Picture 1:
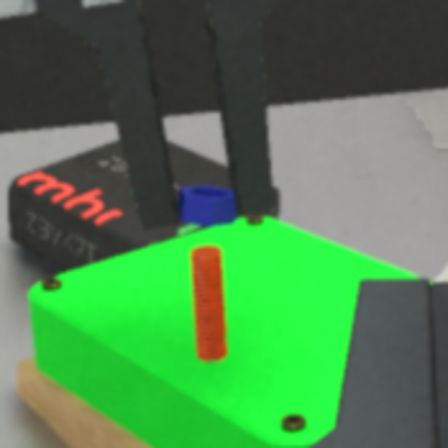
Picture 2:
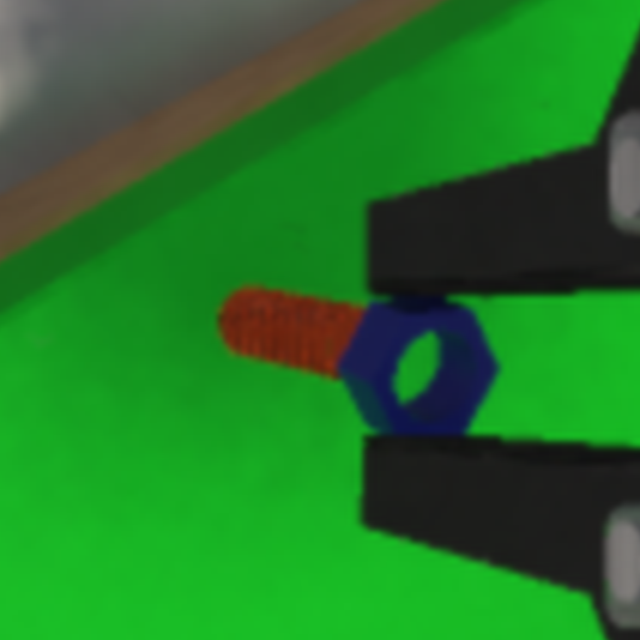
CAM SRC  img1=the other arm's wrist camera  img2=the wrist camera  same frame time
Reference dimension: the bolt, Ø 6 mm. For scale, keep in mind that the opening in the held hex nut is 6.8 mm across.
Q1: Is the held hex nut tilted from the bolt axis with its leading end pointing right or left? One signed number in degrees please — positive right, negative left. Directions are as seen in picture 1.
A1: -8
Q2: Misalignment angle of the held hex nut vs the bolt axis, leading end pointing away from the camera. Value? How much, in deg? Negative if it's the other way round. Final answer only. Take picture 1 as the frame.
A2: -5
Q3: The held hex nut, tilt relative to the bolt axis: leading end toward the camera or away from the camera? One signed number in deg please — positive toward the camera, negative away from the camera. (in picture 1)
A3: 5
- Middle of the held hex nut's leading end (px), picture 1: [206, 219]
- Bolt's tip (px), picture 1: [206, 250]
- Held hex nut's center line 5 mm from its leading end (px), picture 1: [208, 192]
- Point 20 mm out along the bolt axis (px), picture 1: [199, 145]
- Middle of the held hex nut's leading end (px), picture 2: [399, 358]
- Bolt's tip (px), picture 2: [363, 345]
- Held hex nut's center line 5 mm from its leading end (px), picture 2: [435, 375]
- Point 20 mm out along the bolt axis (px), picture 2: [493, 374]
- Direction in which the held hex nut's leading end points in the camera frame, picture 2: [-0.49, -0.20, 0.85]
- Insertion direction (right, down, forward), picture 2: [-0.43, -0.05, 0.90]
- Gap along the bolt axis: 5.9 mm
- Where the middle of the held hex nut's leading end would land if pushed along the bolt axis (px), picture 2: [363, 350]
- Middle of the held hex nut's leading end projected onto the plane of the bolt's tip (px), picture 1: [207, 250]
